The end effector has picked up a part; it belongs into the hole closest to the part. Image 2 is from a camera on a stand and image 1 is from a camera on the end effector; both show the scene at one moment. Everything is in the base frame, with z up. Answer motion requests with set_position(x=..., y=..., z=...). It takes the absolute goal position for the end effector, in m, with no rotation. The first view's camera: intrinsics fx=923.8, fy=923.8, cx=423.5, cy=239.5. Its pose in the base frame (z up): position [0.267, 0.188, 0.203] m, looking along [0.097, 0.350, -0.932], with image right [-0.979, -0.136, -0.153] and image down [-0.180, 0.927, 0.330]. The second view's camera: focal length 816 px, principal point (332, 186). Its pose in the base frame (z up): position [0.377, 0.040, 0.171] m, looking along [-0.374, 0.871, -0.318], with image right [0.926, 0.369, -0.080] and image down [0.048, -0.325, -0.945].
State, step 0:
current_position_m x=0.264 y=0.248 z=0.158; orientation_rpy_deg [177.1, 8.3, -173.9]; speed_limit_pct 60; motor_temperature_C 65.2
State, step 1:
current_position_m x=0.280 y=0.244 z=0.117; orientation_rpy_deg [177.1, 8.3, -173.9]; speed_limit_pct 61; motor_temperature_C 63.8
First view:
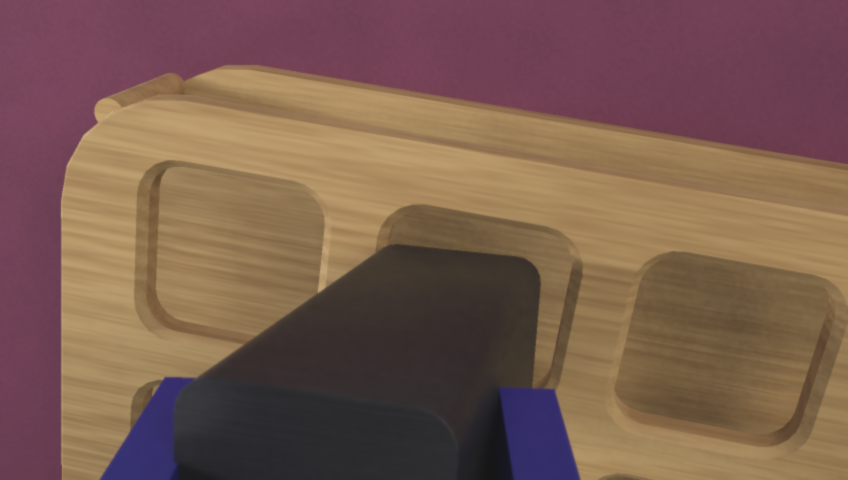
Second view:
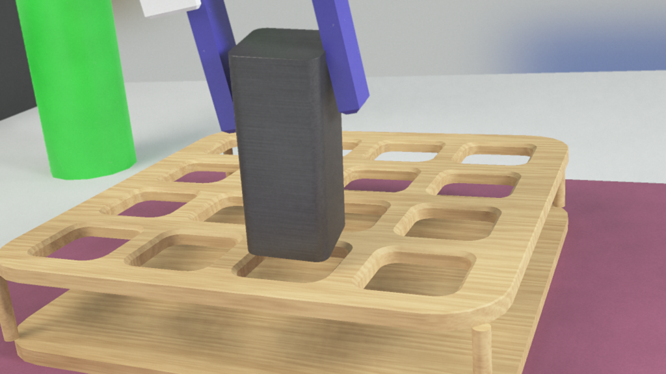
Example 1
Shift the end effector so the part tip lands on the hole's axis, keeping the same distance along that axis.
set_position(x=0.278, y=0.243, z=0.117)

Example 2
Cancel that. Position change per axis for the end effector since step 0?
x=0.016 y=-0.004 z=-0.041
